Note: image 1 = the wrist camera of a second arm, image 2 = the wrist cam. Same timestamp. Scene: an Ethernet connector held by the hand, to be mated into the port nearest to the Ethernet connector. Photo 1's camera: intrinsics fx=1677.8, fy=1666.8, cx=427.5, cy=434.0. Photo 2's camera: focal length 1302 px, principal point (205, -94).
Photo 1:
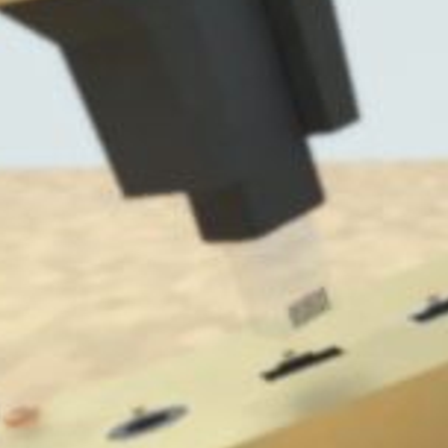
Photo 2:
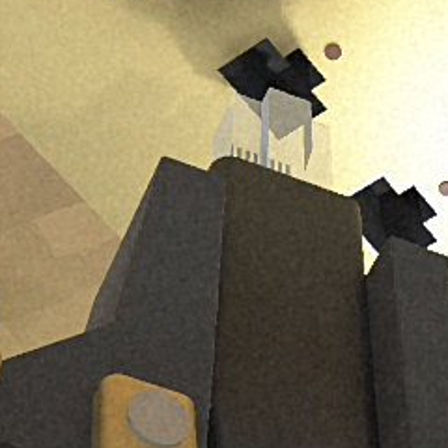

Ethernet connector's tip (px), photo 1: (297, 322)
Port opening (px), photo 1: (302, 363)
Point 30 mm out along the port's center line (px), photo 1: (233, 165)
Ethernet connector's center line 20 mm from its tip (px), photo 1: (254, 189)
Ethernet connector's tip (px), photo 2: (271, 130)
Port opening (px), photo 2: (272, 89)
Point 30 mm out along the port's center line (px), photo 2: (282, 255)
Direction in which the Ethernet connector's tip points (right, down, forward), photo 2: [0.05, -0.44, 0.90]
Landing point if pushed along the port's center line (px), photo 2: (269, 101)
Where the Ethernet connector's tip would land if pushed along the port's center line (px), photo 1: (311, 362)
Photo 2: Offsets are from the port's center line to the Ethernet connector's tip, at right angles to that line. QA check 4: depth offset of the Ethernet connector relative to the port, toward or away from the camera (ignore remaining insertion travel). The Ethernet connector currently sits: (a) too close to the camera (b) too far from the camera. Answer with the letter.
b
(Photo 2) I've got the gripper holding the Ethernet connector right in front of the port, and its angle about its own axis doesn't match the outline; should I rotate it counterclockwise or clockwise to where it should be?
Rotate it 31° clockwise.
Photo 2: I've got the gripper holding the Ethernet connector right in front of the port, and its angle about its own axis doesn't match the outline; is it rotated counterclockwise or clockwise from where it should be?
It's rotated 31° counterclockwise from where it should be.
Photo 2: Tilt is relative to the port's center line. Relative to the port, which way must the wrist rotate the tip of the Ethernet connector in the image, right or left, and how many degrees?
Left, 2 degrees
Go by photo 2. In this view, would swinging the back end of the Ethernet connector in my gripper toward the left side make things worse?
Yes
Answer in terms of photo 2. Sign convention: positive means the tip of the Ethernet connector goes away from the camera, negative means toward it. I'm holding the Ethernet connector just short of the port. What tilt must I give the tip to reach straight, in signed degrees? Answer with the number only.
2
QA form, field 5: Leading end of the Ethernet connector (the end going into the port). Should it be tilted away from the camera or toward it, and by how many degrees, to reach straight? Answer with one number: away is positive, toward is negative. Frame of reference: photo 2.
2°
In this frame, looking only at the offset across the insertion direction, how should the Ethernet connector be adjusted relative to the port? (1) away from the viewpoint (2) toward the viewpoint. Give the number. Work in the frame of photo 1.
1
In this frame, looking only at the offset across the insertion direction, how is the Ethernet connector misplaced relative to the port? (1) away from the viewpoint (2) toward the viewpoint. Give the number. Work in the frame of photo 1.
2
